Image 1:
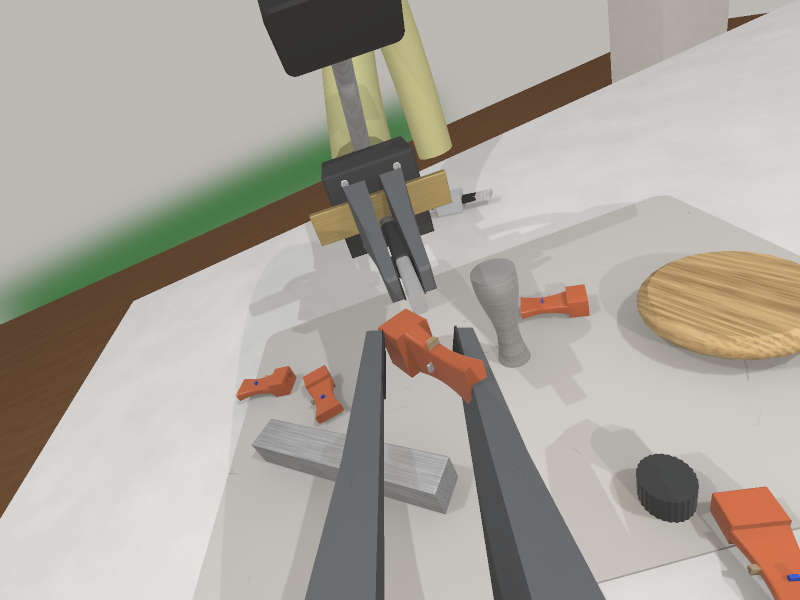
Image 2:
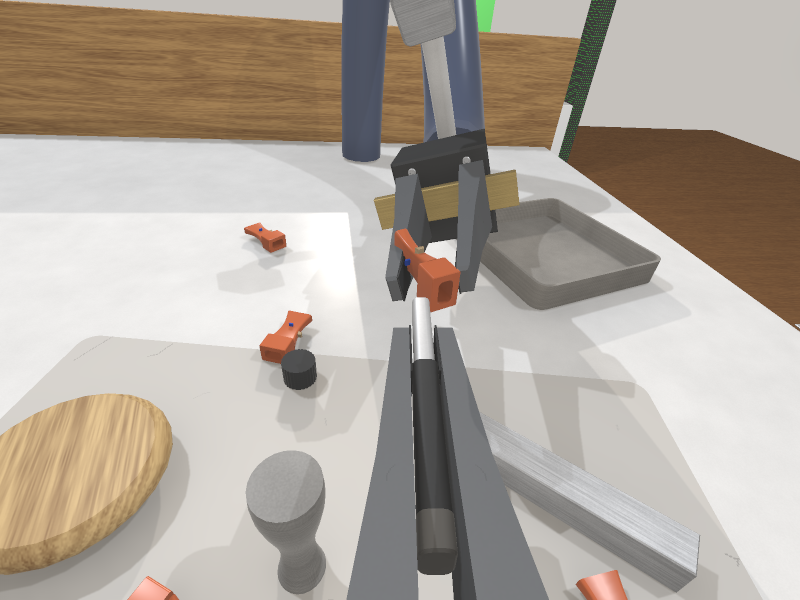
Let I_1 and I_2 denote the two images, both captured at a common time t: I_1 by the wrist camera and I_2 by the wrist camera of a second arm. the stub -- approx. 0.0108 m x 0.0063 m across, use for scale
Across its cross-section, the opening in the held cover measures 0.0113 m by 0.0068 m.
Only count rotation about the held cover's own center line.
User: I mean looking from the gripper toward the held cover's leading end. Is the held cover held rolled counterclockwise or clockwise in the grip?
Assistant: Counterclockwise

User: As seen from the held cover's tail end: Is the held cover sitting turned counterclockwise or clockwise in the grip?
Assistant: Counterclockwise

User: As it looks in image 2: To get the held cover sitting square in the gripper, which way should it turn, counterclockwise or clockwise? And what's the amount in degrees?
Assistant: Counterclockwise, 20°

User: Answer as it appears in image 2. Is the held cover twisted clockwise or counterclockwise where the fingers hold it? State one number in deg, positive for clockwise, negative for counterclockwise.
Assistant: 20
